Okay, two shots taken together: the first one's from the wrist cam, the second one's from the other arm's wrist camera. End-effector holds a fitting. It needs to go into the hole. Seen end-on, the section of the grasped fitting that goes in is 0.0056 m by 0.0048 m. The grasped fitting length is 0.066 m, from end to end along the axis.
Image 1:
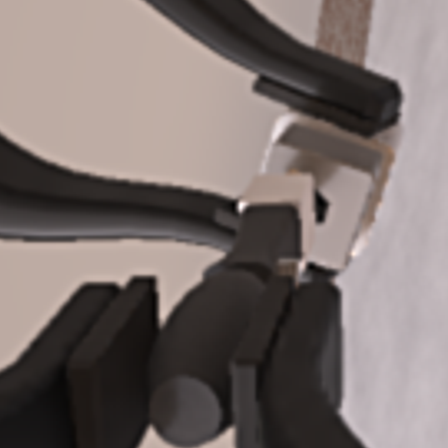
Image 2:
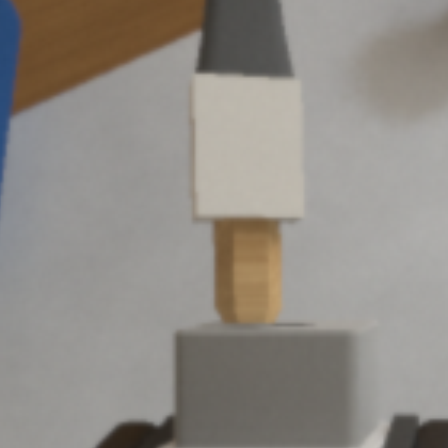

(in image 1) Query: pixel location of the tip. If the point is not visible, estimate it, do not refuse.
[295, 186]
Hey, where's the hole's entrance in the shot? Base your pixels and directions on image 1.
[308, 207]
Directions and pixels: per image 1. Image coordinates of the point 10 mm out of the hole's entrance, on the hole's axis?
[294, 231]
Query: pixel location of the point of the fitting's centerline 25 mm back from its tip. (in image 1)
[265, 247]
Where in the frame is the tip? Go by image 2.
[249, 323]
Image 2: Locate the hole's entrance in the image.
[284, 324]
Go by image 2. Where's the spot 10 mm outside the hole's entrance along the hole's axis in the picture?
[283, 213]
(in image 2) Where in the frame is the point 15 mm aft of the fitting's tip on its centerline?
[245, 152]
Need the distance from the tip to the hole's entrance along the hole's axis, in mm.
0
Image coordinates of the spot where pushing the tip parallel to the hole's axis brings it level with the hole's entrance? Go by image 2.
[249, 326]
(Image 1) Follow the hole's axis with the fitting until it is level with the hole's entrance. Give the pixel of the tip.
[296, 185]
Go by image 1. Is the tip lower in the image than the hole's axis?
no
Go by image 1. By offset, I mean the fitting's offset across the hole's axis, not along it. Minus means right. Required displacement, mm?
-1 mm
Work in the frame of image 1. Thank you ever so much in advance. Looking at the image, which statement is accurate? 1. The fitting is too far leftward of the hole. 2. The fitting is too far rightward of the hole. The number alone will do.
1
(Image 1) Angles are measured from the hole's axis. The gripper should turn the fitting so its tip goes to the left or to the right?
So the tip goes to the right.
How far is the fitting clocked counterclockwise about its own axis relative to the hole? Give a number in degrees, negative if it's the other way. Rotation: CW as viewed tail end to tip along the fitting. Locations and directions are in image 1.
19.1
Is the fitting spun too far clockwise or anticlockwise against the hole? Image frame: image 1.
anticlockwise
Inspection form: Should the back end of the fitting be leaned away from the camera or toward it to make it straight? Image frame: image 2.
The back end should be leaned 3.2° toward the camera.
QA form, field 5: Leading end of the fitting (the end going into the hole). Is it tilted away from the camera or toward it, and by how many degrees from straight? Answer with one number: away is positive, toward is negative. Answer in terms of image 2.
-3.2°
